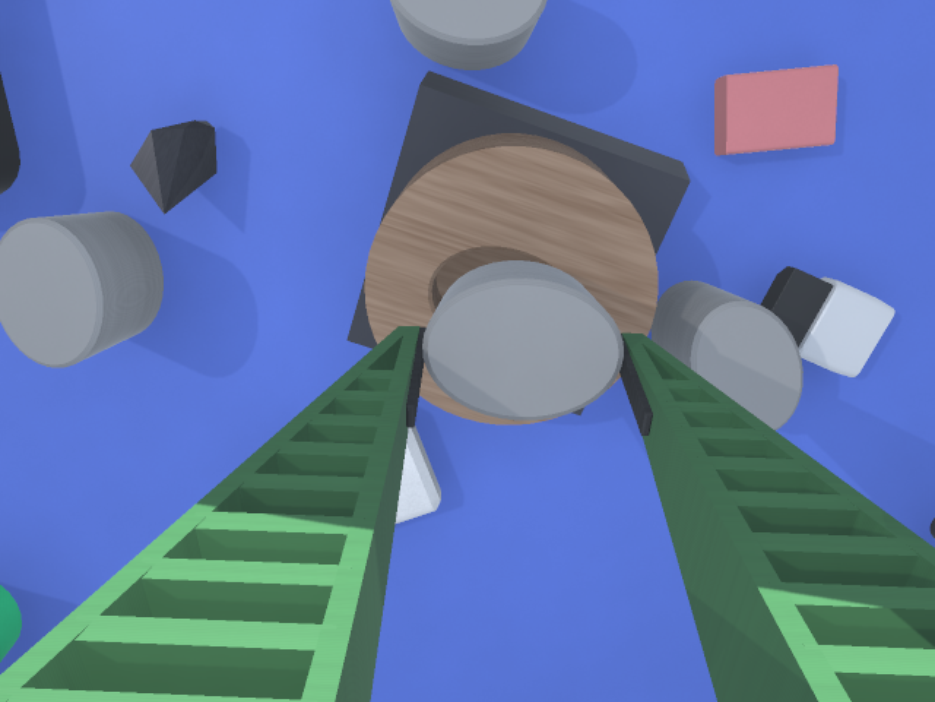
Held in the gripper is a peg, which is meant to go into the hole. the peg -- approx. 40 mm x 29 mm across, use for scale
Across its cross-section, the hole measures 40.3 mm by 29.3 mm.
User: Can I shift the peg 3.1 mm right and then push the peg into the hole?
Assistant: No. That move goes the wrong way. Tilt the peg's tail end 11° to the far side, pivoting on its leading end. Turn it 17° clockwise, as seen from its tail end. Shift the peg 3.1 mm left. Then push it straight in.
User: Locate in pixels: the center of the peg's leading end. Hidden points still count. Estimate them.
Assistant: [517, 317]
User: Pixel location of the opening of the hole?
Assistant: [504, 305]
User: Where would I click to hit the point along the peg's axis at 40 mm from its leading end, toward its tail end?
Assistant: [522, 352]
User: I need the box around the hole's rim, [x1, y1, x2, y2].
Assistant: [431, 250, 576, 357]
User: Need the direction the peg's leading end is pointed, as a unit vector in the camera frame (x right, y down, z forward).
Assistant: [0.06, -0.23, 0.97]
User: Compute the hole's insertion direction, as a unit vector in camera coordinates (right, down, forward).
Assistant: [0.05, -0.41, 0.91]
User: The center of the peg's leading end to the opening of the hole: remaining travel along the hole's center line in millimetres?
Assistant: 9.7 mm
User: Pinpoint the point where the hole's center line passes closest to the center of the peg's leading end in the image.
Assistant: [505, 318]
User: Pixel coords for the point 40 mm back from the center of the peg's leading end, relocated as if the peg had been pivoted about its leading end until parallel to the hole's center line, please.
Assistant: [522, 387]
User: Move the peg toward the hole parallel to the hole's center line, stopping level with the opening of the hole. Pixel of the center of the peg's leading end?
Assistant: [516, 304]
